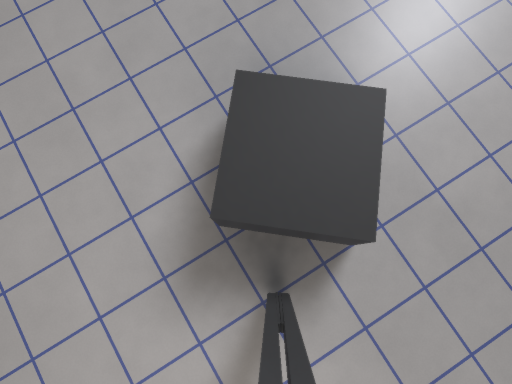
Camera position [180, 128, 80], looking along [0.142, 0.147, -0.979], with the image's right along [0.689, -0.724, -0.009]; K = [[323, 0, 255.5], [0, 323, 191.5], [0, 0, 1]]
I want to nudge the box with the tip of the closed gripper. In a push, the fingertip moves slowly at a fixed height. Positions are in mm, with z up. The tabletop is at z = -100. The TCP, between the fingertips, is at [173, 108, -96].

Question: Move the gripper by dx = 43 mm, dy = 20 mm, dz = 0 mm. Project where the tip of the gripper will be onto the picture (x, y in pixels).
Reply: [304, 210]

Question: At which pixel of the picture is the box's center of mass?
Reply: [297, 162]

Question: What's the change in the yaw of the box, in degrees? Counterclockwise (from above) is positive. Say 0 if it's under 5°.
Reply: 9
